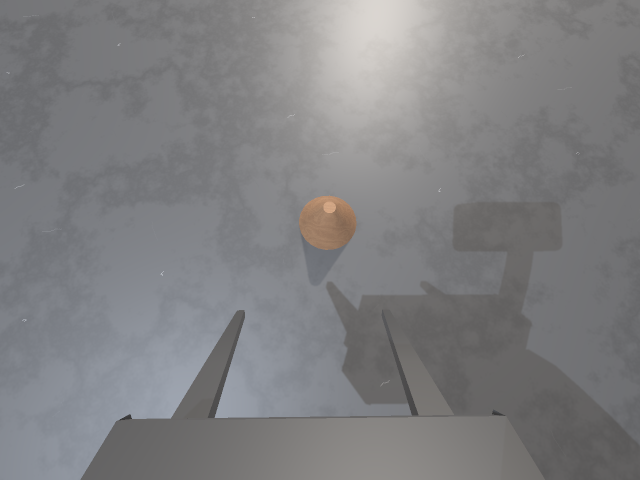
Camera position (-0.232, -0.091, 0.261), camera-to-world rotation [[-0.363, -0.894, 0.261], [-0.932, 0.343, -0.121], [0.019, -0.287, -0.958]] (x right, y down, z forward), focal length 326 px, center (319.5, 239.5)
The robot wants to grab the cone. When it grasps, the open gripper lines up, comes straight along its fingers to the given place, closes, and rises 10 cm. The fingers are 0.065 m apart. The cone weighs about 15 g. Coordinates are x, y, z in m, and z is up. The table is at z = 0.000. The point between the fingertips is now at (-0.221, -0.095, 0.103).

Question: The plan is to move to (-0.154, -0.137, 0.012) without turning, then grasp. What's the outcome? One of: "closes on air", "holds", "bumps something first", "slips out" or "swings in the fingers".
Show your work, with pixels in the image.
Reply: Open fingertips: (292, 223) and (372, 223)
Their height above the table: 0.012 m
Way in: clear.
The fingers overlap it by 0.011 m from their tips.
They meet a corner or a slope.
That's too steep for friction to hold.
Answer: slips out
